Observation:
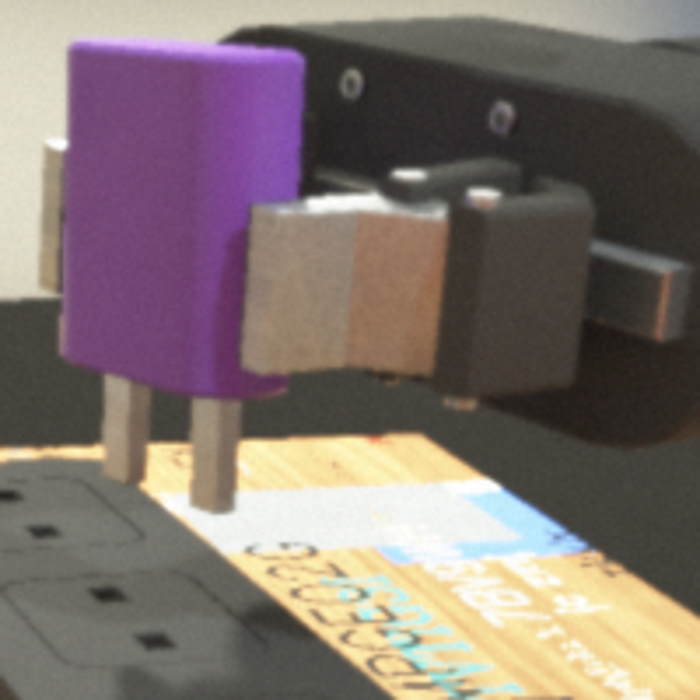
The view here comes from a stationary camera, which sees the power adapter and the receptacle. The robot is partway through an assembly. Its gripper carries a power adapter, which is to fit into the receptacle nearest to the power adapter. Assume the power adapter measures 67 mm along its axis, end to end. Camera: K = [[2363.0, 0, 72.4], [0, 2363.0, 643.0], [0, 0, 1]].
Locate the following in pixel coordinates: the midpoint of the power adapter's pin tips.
(167, 495)
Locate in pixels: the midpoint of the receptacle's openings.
(130, 617)
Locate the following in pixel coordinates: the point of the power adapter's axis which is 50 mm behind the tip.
(178, 162)
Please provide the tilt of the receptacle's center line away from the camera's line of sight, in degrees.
71°
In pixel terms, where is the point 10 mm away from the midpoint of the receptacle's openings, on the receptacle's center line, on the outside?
(133, 555)
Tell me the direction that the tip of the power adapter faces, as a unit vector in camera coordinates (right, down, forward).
[-0.02, 0.96, 0.30]
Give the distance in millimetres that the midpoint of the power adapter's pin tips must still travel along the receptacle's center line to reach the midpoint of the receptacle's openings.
18.9 mm
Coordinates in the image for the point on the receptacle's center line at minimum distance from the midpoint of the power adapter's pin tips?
(135, 499)
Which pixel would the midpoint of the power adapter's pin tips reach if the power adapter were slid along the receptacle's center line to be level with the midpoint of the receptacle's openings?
(161, 612)
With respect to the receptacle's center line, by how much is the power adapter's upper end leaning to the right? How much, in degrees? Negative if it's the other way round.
-1
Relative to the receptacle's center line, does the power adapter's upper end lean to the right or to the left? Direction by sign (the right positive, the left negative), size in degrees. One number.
-1
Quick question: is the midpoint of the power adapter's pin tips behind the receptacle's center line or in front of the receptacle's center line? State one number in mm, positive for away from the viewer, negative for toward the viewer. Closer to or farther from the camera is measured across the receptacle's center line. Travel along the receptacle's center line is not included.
+2.9
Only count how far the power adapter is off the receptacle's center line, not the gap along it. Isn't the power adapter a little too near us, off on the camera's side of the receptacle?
No
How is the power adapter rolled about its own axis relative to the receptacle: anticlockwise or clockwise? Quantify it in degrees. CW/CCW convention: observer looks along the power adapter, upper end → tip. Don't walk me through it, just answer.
anticlockwise, 17°
